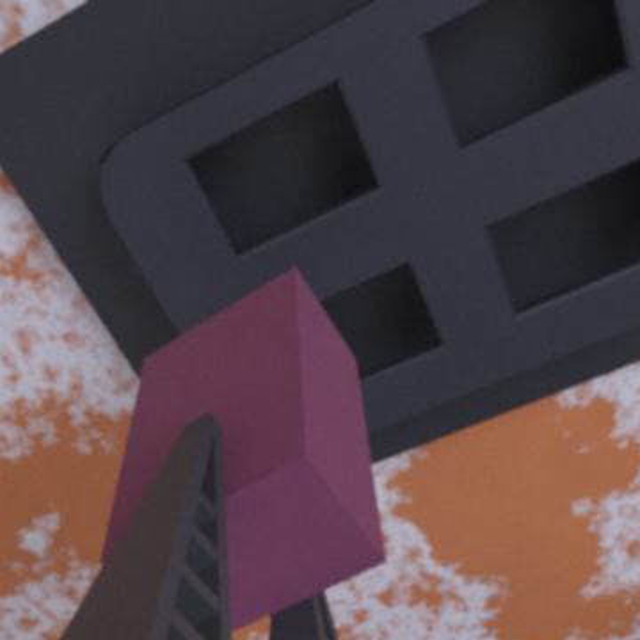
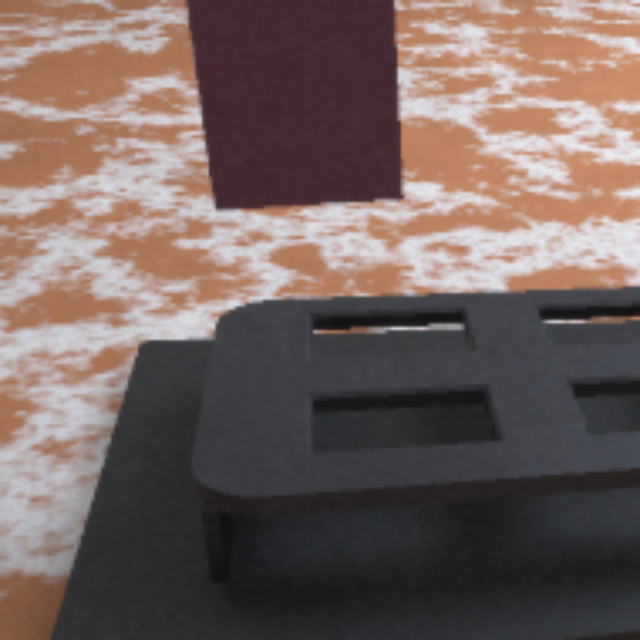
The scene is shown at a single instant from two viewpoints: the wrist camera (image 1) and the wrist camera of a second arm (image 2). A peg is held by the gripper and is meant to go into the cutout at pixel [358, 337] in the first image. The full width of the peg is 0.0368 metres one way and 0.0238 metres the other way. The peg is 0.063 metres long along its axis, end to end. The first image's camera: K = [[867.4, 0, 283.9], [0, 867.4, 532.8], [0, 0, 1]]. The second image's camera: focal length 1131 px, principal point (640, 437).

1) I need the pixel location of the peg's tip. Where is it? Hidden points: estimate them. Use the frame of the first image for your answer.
(250, 358)
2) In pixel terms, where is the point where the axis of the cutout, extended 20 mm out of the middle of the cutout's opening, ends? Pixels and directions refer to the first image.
(364, 374)
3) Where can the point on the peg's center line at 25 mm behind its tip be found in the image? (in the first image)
(248, 425)
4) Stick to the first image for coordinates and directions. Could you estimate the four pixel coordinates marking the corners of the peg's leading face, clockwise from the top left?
(144, 358), (295, 266), (355, 358), (211, 438)
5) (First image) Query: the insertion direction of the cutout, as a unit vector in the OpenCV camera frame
[0.00, -0.63, 0.78]
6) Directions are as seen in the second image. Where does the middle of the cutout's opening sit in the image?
(403, 416)
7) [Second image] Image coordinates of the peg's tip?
(304, 185)
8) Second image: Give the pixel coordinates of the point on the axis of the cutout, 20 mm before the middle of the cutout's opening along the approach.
(399, 330)
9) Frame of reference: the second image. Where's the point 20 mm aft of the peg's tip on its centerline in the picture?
(296, 89)
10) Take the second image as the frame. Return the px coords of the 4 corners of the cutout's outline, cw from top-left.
(311, 395), (483, 385), (498, 438), (311, 451)
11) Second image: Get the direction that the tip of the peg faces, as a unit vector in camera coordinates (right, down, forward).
[-0.07, 0.85, 0.52]
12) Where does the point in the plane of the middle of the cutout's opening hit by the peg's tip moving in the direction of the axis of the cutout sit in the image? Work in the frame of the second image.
(320, 367)
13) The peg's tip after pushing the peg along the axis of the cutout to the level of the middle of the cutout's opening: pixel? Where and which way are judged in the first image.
(254, 277)
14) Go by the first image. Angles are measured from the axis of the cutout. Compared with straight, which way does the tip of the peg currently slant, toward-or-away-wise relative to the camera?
Toward the camera
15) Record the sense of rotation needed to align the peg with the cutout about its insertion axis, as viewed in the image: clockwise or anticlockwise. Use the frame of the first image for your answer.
clockwise
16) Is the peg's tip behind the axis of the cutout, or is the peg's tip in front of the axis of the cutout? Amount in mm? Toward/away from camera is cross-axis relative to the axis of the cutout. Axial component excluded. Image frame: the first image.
17.8 mm in front
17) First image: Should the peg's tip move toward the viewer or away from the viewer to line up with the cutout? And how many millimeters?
17.8 mm away
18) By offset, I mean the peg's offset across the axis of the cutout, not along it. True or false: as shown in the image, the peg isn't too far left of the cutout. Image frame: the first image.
False
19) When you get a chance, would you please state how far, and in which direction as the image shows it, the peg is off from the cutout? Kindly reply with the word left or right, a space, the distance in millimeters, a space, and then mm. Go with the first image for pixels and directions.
left 25.1 mm
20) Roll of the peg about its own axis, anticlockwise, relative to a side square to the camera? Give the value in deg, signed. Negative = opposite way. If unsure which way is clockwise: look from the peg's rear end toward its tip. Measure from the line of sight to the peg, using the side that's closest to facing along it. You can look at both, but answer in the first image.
35.5
